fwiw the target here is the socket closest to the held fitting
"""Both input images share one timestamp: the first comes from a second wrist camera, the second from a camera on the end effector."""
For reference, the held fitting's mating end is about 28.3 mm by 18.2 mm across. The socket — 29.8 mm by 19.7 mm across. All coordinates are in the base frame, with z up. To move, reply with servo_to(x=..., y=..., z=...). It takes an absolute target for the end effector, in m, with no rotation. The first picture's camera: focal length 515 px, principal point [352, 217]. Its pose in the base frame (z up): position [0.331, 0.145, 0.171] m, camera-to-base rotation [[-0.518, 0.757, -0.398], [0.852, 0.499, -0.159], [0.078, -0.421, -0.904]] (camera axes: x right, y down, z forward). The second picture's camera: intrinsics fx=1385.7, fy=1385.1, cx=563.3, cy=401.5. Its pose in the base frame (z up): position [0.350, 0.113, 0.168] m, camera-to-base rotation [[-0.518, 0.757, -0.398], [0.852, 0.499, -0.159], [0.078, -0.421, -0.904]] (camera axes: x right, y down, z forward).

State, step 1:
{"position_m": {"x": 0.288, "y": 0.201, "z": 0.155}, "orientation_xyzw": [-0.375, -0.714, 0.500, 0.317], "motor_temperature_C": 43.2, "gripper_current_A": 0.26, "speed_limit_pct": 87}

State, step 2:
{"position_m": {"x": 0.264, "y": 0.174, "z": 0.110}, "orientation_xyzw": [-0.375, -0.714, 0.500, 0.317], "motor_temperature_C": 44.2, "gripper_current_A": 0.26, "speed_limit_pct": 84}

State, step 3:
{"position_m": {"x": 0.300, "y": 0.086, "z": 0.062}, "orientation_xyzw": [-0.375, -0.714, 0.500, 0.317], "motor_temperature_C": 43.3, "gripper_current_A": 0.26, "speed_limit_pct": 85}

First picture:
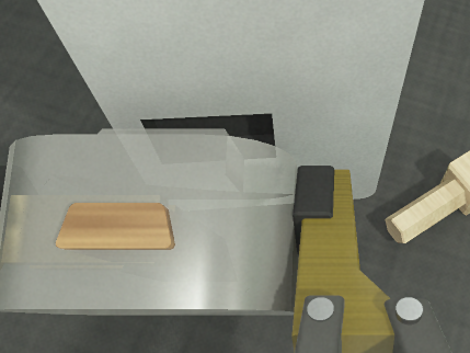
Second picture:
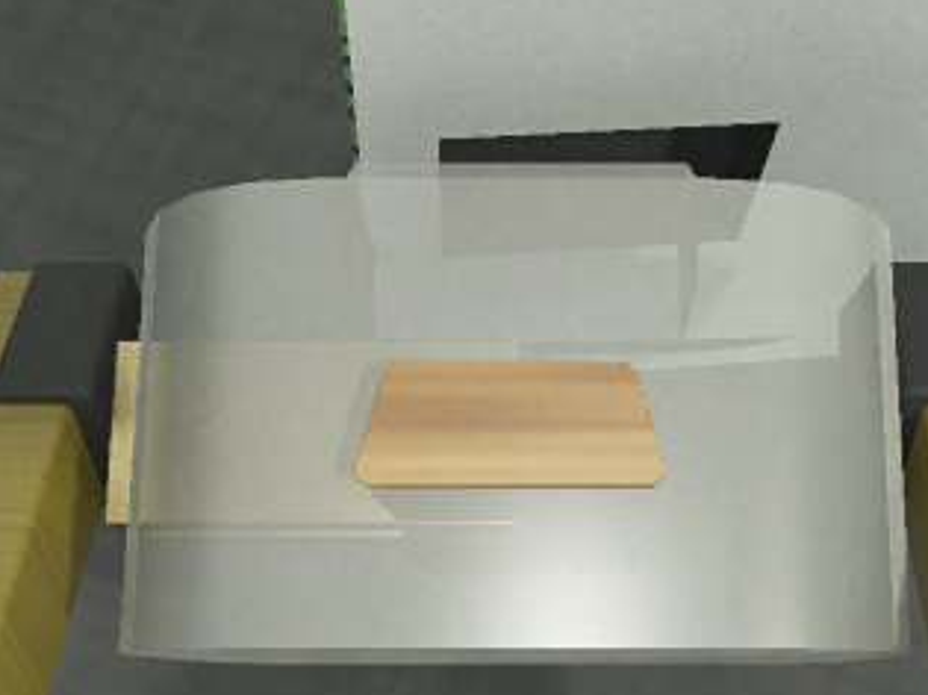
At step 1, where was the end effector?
{"x": 0.288, "y": 0.201, "z": 0.155}
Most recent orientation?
[-0.375, -0.714, 0.500, 0.317]
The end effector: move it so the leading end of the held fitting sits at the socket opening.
servo_to(x=0.292, y=0.090, z=0.057)
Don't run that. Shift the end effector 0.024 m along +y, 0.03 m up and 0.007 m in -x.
servo_to(x=0.293, y=0.110, z=0.092)
